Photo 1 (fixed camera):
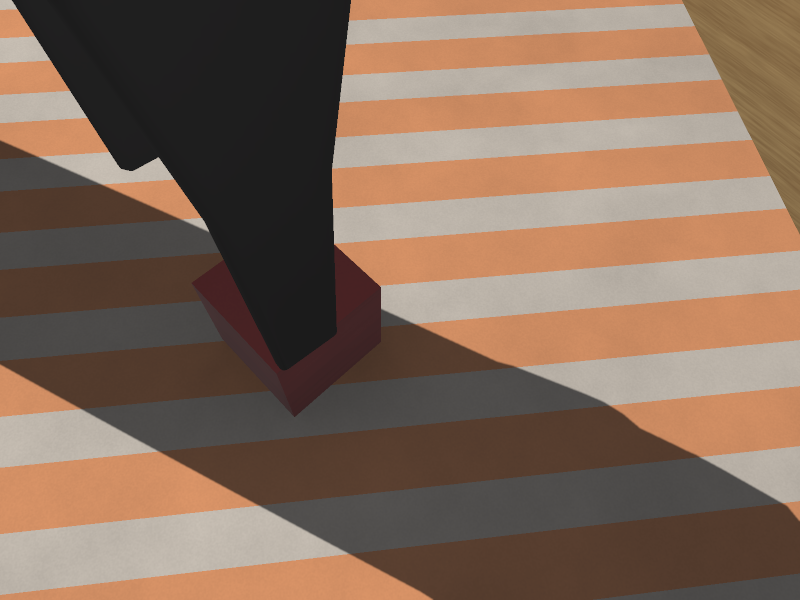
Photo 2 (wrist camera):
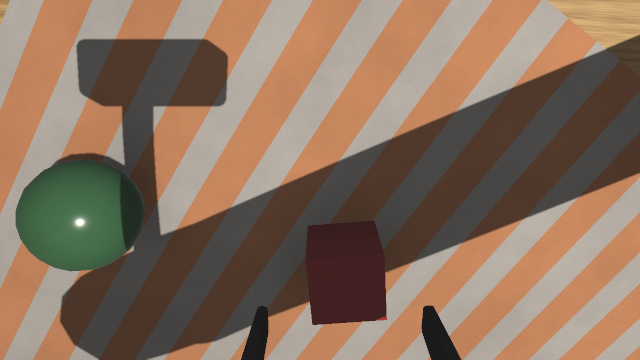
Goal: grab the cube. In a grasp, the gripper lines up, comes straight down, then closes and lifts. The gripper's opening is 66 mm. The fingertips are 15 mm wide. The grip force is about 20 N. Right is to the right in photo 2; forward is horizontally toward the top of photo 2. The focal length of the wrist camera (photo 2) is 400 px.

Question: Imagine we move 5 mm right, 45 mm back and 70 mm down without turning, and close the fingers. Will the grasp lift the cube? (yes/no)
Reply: no

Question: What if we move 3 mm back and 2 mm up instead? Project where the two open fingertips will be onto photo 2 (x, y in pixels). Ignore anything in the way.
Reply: (267, 328) and (422, 327)

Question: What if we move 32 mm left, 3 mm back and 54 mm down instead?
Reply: (222, 259) and (340, 258)

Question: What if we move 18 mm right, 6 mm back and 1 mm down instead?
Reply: (310, 327) and (461, 326)

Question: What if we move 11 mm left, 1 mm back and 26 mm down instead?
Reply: (252, 286) and (386, 286)
